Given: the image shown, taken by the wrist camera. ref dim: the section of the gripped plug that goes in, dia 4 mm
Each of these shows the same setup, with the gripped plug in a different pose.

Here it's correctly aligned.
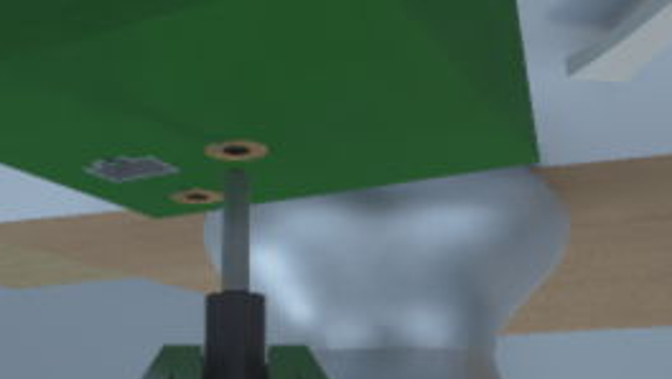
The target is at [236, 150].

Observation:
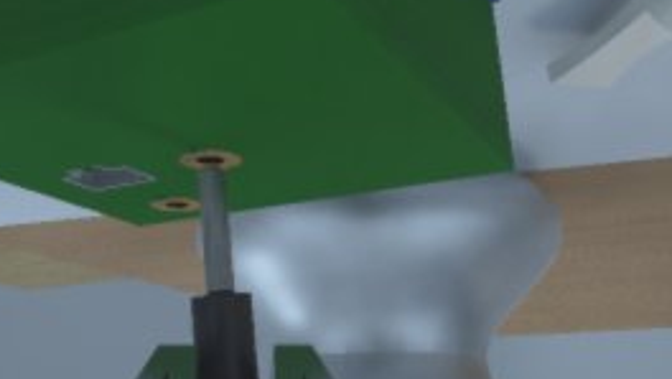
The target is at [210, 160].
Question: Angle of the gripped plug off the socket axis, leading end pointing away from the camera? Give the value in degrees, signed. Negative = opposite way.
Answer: -5
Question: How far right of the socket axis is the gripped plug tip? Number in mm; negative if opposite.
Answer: +0.1
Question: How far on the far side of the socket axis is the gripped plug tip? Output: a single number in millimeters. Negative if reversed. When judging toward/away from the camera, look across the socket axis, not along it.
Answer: -3.7
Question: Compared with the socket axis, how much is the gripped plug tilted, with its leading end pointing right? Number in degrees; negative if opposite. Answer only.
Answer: -5
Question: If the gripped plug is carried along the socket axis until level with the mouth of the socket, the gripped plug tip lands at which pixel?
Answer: [211, 152]

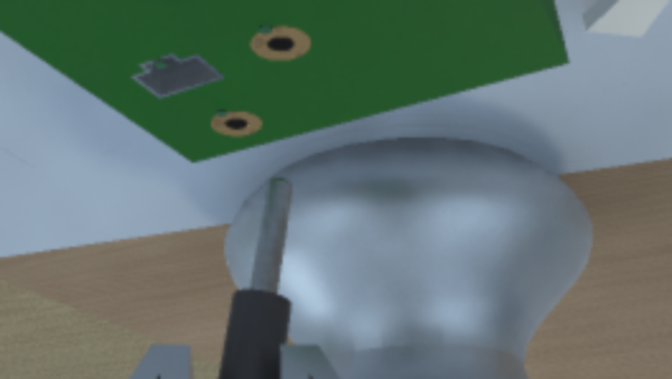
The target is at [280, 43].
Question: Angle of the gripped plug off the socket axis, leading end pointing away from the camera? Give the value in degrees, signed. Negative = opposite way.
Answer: 0
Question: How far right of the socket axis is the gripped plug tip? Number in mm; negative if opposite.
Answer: -0.6
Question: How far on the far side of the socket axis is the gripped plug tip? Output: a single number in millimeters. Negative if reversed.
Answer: +7.1
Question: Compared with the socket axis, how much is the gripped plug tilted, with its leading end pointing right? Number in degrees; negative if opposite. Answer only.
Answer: +10
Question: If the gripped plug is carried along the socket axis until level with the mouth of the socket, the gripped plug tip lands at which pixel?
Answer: [277, 68]
